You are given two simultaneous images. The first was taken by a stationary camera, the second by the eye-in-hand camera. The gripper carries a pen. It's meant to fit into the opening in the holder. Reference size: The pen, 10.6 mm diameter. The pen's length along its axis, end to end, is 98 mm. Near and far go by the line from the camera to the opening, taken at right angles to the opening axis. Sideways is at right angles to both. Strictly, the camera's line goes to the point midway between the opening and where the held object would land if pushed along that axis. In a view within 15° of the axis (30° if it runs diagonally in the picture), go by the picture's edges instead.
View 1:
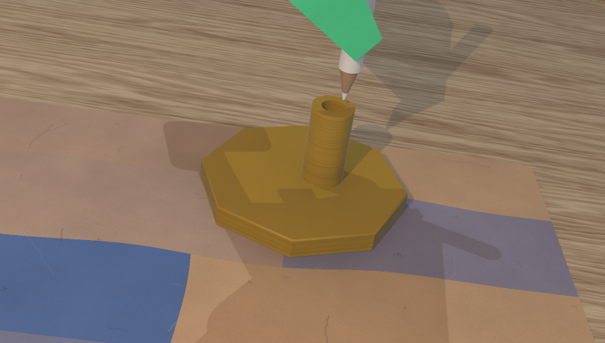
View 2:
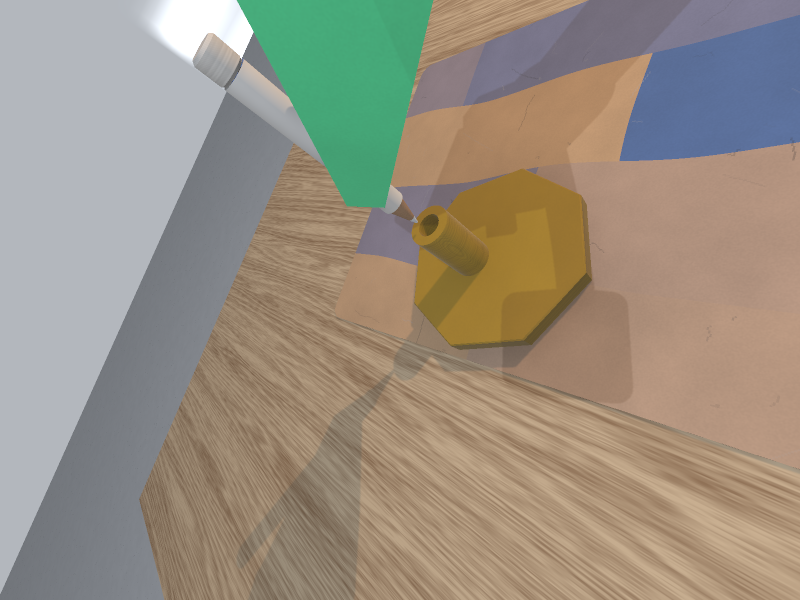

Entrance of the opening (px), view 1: x=333, y=106
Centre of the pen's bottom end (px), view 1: x=343, y=99
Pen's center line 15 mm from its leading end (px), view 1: x=349, y=71
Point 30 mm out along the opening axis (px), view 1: x=343, y=47
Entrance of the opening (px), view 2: x=428, y=225
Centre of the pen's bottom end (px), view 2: x=416, y=222
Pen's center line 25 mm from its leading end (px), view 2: x=379, y=192
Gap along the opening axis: 3.9 mm
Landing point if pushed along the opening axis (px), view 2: x=422, y=226
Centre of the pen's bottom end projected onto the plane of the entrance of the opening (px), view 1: x=342, y=106
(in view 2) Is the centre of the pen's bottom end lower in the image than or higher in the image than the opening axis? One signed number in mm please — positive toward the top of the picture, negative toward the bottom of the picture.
-2.1
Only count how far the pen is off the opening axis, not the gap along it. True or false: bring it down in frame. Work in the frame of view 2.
False
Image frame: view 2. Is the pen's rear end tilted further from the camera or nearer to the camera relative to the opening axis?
Further
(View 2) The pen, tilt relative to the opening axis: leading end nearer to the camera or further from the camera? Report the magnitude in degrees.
2° nearer
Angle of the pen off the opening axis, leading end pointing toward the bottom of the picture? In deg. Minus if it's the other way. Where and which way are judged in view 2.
1
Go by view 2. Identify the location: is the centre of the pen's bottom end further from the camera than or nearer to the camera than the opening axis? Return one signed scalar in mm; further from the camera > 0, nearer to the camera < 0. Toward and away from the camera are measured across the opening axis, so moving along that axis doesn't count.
3.5
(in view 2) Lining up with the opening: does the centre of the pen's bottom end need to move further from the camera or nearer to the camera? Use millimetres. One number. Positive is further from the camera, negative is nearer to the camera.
-3.5
